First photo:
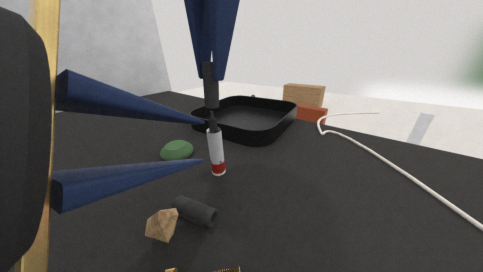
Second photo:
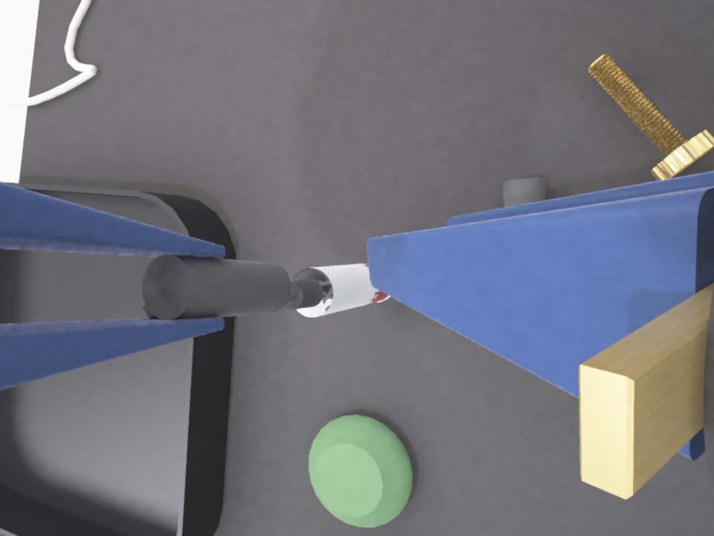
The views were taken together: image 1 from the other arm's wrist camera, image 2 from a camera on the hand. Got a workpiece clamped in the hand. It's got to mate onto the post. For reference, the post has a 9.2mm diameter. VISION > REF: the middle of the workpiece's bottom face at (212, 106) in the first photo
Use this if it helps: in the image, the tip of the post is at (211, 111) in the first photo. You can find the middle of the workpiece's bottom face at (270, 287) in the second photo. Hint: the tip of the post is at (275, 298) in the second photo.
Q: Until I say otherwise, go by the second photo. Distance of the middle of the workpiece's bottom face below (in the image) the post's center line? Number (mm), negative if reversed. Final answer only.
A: -3.0
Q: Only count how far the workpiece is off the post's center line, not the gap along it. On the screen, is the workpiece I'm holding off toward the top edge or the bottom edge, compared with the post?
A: top
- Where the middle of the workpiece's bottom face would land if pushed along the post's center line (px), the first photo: (212, 112)
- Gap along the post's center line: 6.3 mm
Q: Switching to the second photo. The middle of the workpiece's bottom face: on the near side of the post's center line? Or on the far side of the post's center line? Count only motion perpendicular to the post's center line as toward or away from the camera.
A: Near side
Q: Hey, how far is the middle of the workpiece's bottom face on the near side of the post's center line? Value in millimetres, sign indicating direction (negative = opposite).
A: +2.6
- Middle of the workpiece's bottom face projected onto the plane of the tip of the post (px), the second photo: (282, 286)
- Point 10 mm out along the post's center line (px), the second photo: (255, 301)
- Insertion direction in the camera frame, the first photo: [0.03, 0.89, 0.46]
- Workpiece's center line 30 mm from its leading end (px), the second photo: (195, 287)
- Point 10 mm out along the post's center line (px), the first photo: (210, 101)
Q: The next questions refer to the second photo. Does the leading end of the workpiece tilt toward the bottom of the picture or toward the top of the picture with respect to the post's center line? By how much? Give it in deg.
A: Down, 4.3 deg
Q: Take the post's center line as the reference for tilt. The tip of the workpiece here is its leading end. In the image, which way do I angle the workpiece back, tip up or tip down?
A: Tip up
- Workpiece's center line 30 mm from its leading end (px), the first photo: (210, 73)
